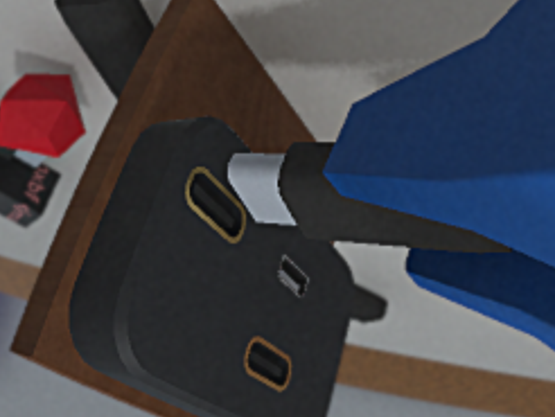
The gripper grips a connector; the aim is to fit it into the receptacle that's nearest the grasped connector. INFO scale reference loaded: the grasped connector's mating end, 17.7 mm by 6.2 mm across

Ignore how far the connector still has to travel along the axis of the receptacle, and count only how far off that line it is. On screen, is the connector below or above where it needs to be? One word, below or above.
above

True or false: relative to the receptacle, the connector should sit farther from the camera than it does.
False

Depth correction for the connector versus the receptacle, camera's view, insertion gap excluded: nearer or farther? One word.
nearer

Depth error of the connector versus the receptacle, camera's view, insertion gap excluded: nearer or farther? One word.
farther

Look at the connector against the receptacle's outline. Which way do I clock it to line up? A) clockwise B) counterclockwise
B

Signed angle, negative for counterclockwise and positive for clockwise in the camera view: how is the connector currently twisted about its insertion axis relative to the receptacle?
4°

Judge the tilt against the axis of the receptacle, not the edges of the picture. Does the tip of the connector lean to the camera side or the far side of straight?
It leans to the camera side, by 6°.

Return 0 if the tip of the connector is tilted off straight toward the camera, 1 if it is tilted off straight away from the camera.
0

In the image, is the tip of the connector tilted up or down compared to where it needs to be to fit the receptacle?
up
